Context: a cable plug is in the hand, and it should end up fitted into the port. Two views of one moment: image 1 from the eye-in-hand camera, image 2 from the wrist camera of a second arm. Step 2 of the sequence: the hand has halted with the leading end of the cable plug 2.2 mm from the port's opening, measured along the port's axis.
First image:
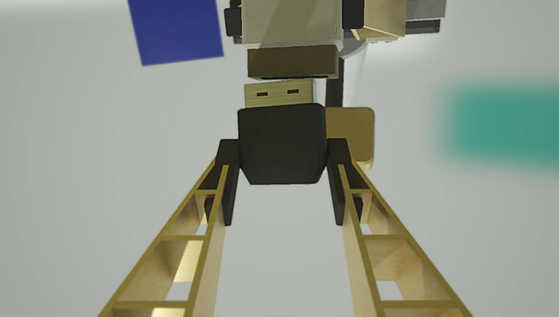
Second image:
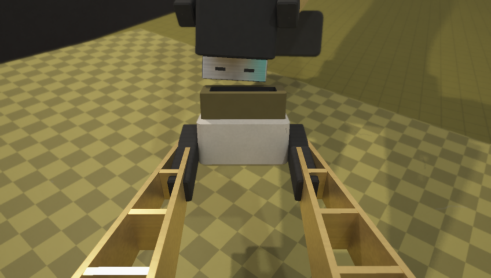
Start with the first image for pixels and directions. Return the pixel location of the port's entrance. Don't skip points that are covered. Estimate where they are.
(293, 77)

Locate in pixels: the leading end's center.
(280, 83)

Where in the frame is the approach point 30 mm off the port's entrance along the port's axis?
(293, 167)

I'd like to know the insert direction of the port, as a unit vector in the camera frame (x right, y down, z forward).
[-0.01, -0.99, -0.12]

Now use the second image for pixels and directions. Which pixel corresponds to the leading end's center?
(234, 79)

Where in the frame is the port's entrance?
(243, 89)

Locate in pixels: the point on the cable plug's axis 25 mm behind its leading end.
(237, 4)

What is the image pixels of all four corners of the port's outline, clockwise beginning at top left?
(211, 86), (275, 86), (277, 91), (208, 91)

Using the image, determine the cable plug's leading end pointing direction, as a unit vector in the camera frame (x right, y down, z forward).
[-0.06, 0.96, 0.27]

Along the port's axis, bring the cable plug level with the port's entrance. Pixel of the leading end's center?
(234, 85)

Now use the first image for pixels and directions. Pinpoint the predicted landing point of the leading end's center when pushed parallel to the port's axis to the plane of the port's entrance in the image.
(280, 76)

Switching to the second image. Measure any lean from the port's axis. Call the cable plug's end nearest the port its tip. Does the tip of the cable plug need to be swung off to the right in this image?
Yes.

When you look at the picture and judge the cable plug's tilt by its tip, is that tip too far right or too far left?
The tip is too far left.

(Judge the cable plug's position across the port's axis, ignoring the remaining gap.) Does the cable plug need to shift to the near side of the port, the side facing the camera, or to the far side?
near

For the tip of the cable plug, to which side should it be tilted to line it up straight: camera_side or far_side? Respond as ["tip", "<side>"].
["tip", "far_side"]

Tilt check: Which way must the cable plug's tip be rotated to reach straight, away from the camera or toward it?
The tip must be rotated 5.3° away from the camera.

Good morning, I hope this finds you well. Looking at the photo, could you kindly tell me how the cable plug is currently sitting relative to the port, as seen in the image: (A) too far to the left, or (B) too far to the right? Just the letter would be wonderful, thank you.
A

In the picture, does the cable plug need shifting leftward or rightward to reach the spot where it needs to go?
It needs shifting rightward.

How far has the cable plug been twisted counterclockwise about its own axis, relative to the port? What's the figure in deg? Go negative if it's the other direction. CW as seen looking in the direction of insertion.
2.1

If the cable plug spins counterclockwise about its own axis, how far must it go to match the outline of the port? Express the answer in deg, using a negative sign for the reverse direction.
-2.1

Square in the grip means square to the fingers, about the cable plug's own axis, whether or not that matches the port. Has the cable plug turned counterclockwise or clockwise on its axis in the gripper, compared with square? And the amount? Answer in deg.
counterclockwise, 15.1°

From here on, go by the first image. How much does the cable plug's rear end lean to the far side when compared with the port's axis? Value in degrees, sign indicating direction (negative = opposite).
-5.9

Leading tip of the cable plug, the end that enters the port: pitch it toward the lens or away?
Toward the lens

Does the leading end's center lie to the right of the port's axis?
no
